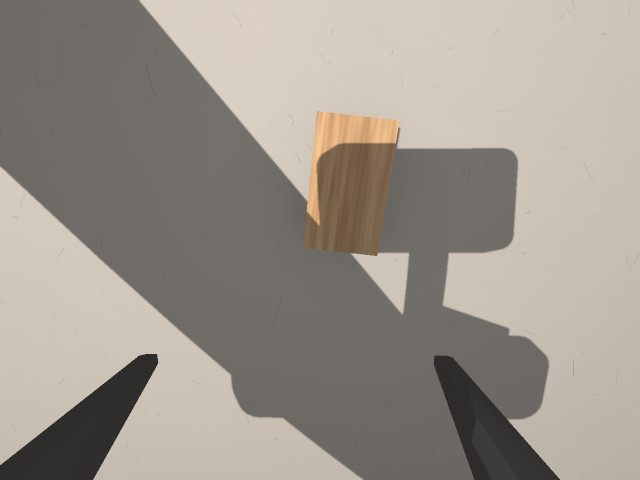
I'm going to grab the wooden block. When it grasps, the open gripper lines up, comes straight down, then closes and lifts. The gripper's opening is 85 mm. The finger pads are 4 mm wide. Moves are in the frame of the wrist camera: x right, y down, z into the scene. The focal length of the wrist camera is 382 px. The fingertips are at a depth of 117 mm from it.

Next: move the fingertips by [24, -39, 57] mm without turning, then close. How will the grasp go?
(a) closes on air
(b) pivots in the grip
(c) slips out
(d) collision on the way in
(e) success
e
